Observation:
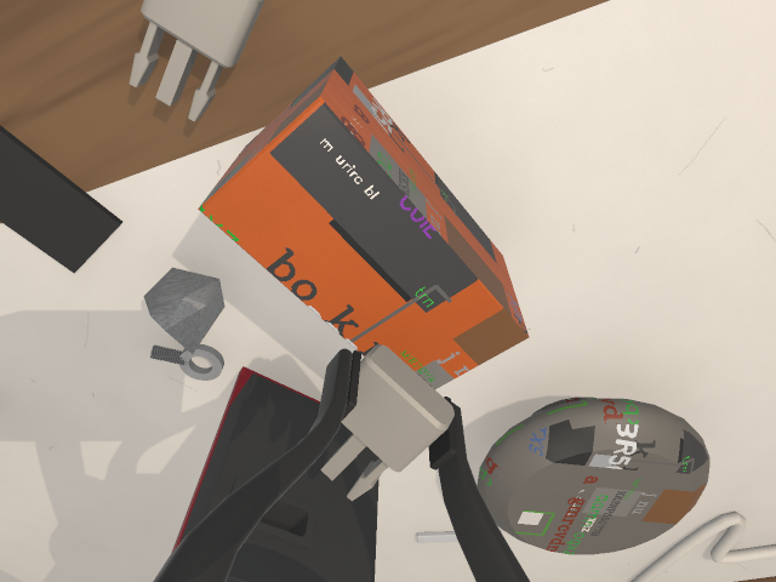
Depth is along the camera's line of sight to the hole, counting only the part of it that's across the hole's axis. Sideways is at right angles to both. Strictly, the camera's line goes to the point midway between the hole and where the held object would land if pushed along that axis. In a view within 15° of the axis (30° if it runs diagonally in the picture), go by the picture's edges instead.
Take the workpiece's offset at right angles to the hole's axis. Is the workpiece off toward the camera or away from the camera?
away from the camera

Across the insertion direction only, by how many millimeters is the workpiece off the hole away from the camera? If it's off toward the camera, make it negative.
+3.6 mm

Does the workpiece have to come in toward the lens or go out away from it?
in

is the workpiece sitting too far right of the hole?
yes

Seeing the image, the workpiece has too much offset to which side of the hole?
The right

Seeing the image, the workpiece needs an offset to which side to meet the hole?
The left

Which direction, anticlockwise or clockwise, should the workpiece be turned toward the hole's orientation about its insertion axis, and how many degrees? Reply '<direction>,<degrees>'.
anticlockwise,26

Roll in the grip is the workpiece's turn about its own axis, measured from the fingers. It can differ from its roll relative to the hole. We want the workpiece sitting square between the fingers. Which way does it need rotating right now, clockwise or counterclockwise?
It needs rotating counterclockwise, by 26°.

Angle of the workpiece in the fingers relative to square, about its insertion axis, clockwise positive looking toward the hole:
+26°
